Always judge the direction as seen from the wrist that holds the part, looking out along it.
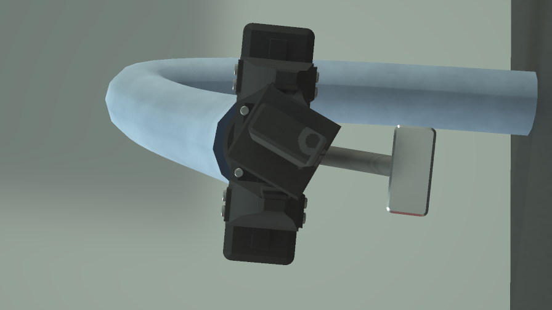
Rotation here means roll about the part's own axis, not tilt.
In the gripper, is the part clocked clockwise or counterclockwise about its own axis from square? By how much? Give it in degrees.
25° counterclockwise
